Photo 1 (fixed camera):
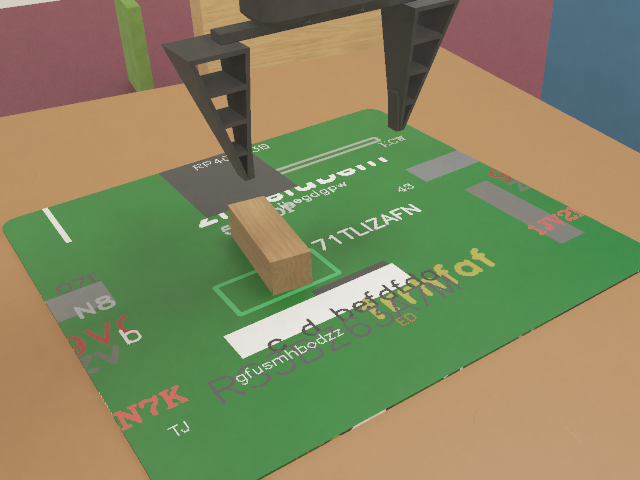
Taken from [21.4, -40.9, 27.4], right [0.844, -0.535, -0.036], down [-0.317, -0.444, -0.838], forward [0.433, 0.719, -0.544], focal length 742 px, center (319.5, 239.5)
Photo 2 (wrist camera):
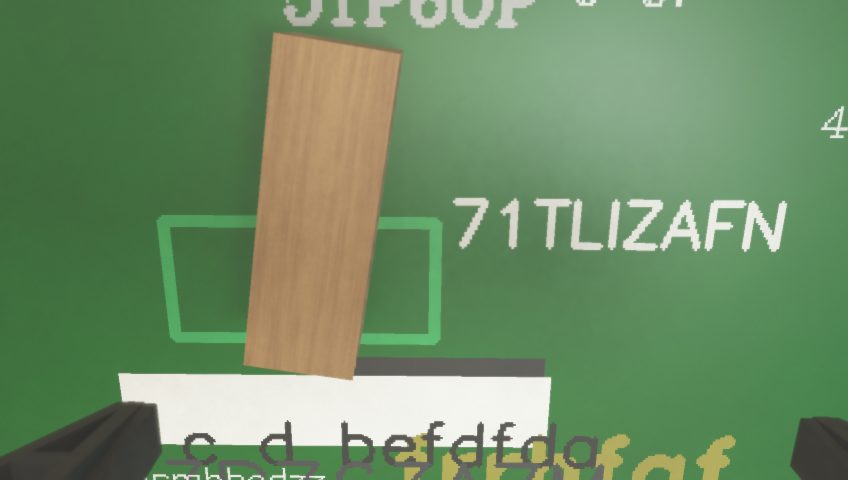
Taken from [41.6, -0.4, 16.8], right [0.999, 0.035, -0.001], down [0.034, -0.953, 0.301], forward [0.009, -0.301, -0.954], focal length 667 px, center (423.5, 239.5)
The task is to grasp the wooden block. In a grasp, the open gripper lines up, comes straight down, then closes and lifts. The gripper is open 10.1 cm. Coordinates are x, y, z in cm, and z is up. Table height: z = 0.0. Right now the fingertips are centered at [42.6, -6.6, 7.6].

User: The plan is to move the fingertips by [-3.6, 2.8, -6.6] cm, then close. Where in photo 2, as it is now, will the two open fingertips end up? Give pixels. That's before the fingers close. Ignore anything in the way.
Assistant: [105, 166] and [523, 177]

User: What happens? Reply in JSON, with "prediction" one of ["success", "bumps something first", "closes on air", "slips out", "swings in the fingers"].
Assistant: {"prediction": "success"}

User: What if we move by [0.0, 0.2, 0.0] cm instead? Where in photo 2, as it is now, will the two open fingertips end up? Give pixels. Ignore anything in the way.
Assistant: [159, 415] and [796, 429]

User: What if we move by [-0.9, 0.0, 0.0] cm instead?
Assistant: [101, 425] and [734, 439]

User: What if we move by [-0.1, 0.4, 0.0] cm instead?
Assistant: [150, 403] and [790, 417]

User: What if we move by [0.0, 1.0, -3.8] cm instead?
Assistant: [225, 284] and [707, 296]
